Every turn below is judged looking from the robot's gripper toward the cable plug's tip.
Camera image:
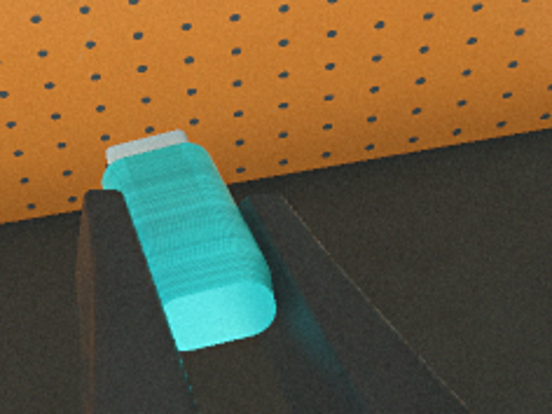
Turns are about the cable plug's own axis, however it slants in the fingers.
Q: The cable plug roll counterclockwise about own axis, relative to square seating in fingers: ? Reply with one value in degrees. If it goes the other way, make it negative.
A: +18
